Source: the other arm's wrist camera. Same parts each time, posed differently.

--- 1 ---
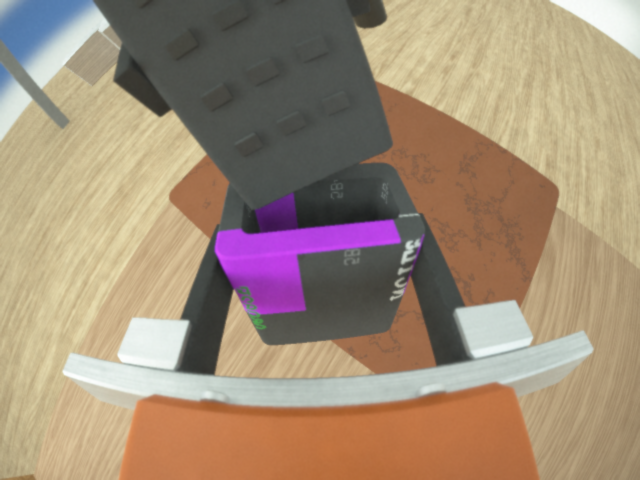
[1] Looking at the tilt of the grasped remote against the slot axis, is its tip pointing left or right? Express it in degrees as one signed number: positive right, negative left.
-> 19
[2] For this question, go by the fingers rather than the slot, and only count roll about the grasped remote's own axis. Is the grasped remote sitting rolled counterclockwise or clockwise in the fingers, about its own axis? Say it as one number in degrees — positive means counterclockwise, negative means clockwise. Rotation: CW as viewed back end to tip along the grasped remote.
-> 0
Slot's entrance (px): [318, 202]

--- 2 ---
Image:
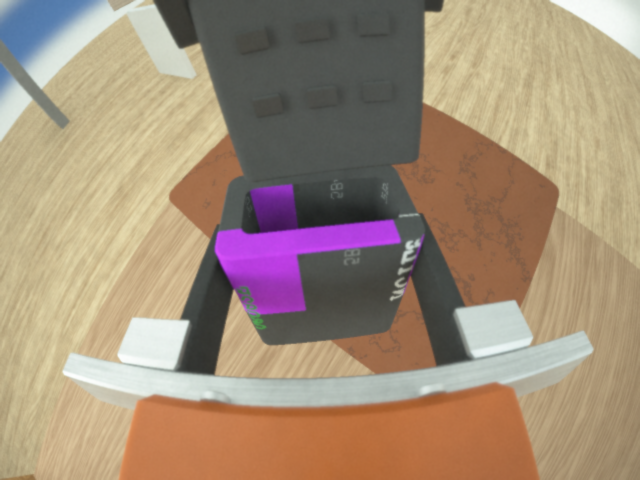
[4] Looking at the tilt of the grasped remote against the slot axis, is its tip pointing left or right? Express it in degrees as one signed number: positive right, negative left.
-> 5
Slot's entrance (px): [318, 202]

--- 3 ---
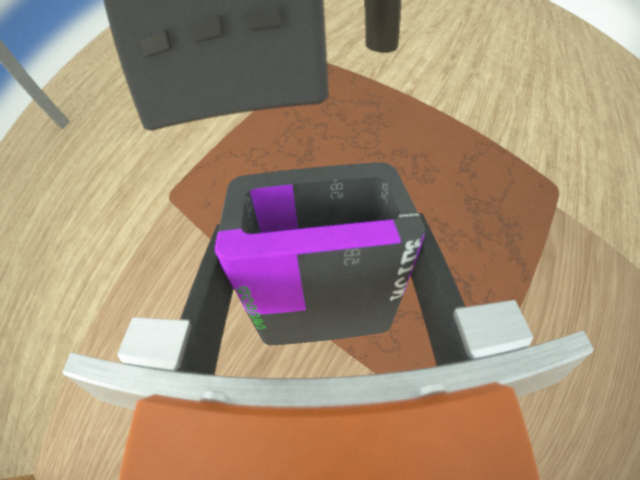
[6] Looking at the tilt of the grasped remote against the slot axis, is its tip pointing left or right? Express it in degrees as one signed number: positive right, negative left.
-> 1
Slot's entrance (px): [318, 202]

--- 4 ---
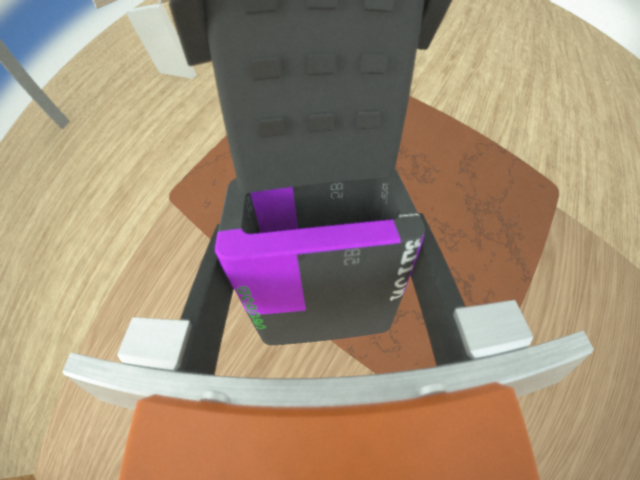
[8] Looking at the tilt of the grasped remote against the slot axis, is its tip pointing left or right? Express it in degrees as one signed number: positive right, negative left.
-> -2
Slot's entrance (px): [318, 202]

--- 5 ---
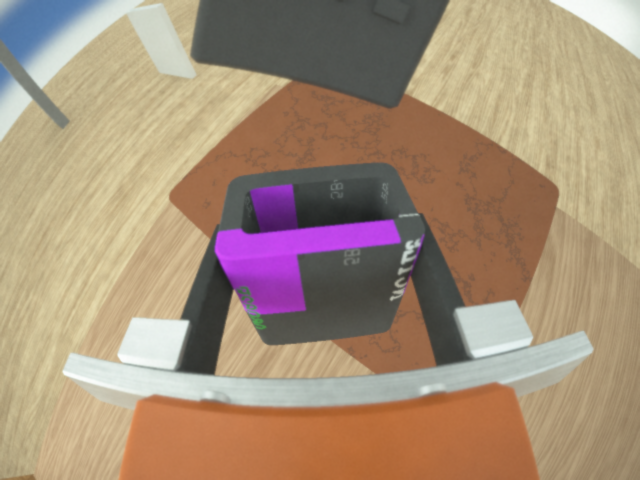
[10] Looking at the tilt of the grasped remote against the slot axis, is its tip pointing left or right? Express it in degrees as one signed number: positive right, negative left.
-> -20
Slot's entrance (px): [318, 202]
